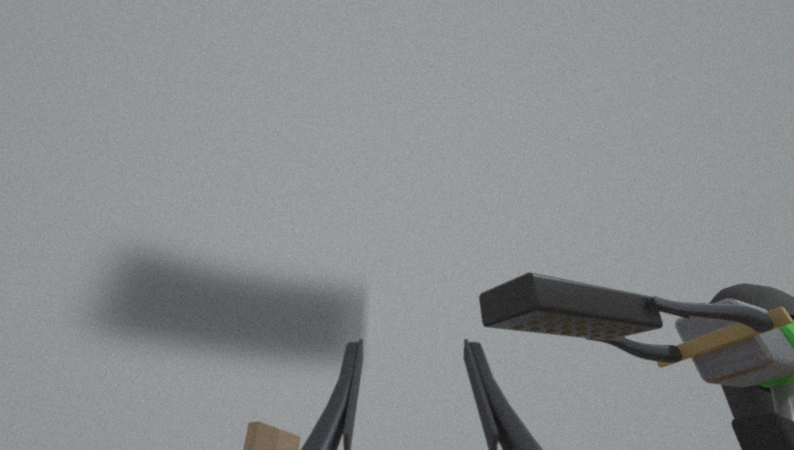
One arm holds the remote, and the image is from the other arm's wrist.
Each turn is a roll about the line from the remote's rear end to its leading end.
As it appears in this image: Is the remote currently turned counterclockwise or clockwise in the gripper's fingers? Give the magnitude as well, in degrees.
Clockwise, 10 degrees
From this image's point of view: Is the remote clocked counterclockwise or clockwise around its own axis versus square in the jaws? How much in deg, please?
Clockwise, 10 degrees
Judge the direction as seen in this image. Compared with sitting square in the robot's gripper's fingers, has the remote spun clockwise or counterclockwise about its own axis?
Clockwise
